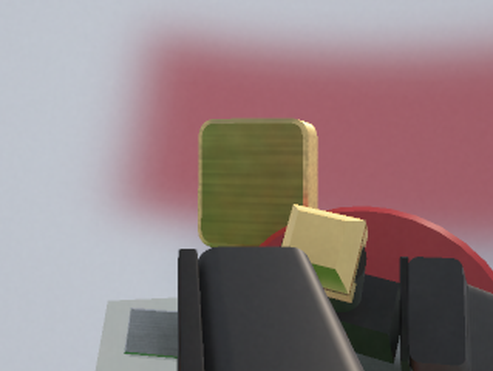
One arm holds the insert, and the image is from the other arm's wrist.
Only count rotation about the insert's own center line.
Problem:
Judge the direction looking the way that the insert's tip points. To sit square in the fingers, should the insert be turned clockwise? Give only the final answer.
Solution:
Yes

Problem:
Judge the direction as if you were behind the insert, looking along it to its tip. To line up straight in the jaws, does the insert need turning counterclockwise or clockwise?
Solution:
Clockwise
